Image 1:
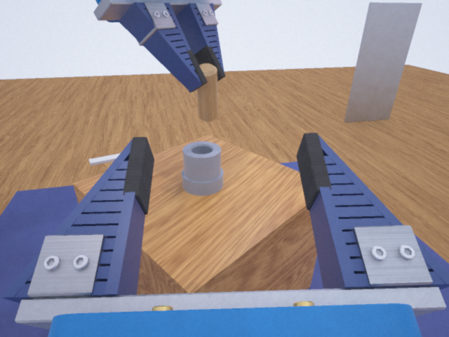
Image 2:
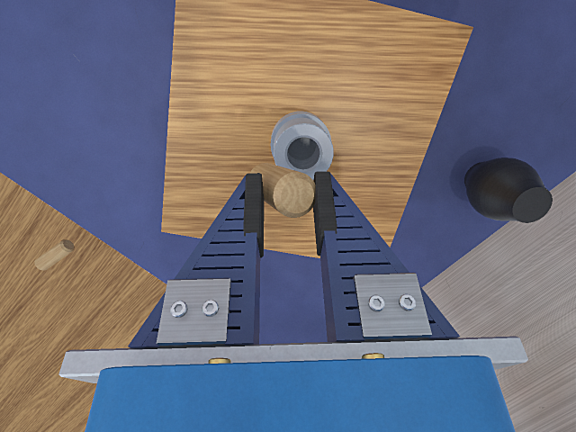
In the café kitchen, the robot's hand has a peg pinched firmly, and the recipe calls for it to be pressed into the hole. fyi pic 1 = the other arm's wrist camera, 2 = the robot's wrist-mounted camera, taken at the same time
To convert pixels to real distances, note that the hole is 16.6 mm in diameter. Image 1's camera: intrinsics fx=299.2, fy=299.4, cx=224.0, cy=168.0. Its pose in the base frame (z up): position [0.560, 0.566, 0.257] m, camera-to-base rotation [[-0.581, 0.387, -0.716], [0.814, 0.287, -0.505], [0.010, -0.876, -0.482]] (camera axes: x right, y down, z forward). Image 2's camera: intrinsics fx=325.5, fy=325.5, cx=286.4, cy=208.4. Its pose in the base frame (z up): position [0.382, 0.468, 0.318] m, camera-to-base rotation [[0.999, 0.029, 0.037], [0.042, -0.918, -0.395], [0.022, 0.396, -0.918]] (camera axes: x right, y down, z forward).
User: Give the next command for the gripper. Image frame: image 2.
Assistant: Tilt the peg's tail end 18 degrees left and 10 degrees away from the camera, pivoting on its tip. Move the peg 19.6 mm right and 6.0 mm toward the camera. Then guide it straight in.
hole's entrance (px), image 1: (201, 148)
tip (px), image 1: (208, 117)
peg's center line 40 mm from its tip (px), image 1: (206, 73)
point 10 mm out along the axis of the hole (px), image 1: (201, 137)
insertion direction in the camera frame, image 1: [-0.01, 0.88, 0.48]
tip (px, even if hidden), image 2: (264, 179)
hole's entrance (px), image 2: (303, 154)
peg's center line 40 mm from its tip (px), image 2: (293, 194)
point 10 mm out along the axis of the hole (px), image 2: (305, 159)
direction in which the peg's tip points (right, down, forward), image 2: [-0.31, -0.20, 0.93]
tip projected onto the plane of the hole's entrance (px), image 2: (265, 168)
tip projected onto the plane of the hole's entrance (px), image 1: (208, 138)
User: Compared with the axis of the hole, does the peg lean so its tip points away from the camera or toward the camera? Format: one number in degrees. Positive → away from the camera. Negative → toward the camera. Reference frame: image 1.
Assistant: 20
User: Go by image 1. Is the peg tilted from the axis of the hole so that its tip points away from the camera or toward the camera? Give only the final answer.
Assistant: away
